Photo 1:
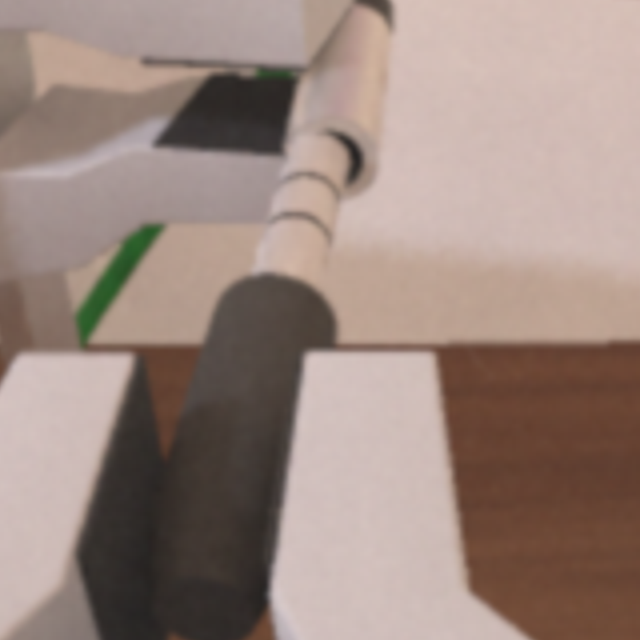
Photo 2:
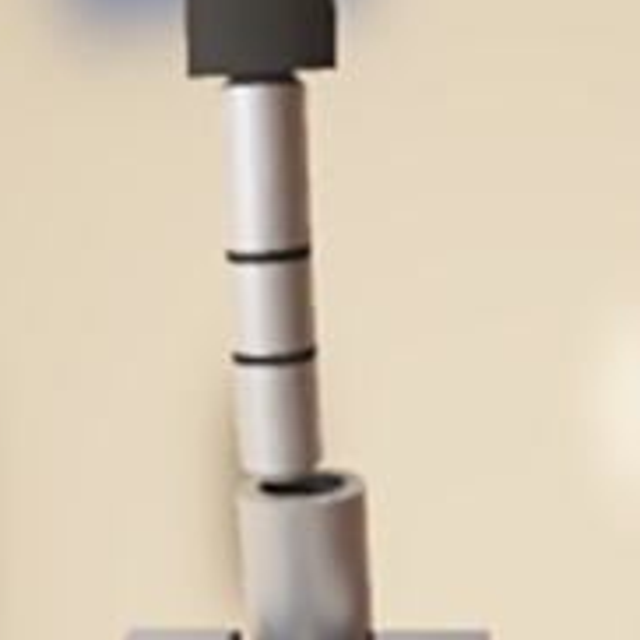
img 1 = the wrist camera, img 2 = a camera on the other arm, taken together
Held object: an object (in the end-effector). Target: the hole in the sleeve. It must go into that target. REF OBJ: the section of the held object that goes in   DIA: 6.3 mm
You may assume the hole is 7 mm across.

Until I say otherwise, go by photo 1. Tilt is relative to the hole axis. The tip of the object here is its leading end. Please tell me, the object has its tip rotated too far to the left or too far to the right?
Too far to the right.
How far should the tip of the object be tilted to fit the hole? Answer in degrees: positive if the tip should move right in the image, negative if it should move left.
-2°
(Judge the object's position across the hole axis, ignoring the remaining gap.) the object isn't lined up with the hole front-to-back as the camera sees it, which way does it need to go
back, away from the camera
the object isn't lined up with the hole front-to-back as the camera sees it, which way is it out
forward, toward the camera
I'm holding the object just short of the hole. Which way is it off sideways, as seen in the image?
Left.
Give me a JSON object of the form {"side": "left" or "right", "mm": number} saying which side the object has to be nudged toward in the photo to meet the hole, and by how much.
{"side": "right", "mm": 1}
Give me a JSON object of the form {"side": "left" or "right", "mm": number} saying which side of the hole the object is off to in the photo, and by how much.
{"side": "left", "mm": 1}
